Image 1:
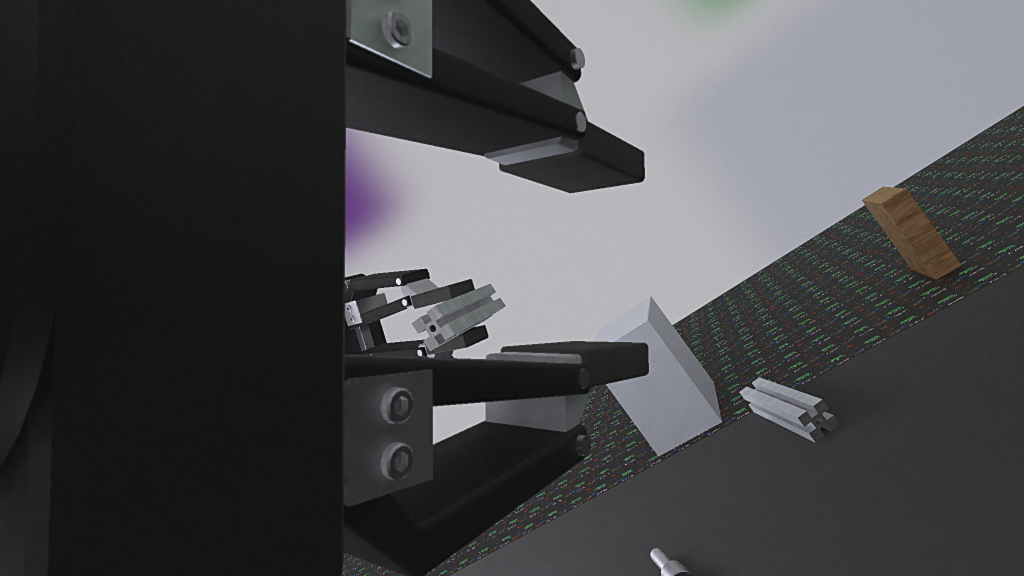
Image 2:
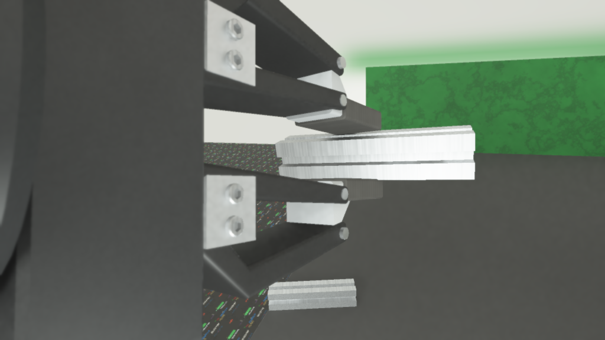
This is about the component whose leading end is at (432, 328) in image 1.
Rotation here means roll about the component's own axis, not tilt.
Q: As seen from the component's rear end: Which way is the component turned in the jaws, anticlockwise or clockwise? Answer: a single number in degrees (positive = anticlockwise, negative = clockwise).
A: -19
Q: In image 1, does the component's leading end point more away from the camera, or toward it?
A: toward
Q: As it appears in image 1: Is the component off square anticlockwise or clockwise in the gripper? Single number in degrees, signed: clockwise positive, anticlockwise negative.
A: -19
